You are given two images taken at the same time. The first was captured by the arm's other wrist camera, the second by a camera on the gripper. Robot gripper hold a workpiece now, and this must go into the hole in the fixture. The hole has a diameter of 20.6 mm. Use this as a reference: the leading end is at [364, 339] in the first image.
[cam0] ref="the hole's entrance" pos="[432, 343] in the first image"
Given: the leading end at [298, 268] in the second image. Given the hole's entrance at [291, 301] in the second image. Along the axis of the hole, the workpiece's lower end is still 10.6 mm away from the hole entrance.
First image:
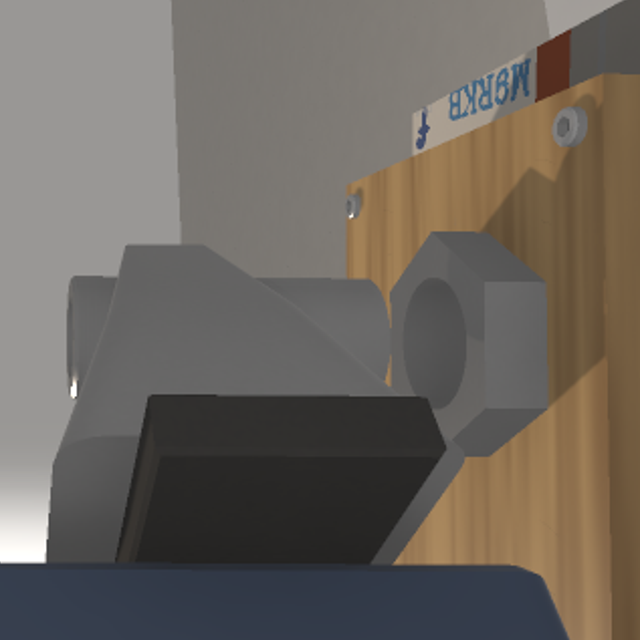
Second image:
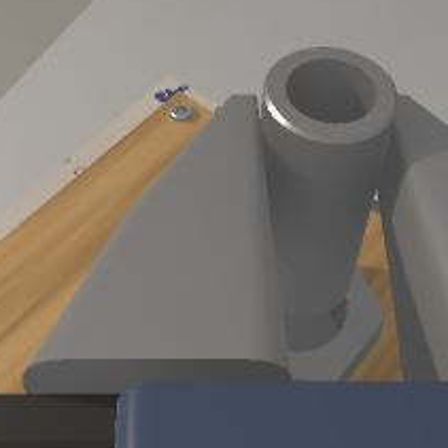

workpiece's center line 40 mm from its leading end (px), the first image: [106, 337]
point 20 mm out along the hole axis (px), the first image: [303, 342]
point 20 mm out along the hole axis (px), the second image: [303, 240]
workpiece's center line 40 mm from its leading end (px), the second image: [326, 117]
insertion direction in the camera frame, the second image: [0.00, 0.68, 0.73]
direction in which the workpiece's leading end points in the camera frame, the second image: [0.00, 0.68, 0.73]
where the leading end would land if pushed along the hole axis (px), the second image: [293, 299]
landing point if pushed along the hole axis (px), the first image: [432, 340]
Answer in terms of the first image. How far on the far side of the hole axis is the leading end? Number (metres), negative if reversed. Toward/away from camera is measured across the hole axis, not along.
0.0001
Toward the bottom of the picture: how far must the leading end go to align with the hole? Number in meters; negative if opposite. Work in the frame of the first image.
0.0005
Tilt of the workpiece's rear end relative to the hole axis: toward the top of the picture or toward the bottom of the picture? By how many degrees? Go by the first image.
0.0 degrees
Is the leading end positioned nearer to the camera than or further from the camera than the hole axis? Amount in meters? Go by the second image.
further, 0.0005 m
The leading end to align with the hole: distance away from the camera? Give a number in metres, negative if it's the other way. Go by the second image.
-0.0005
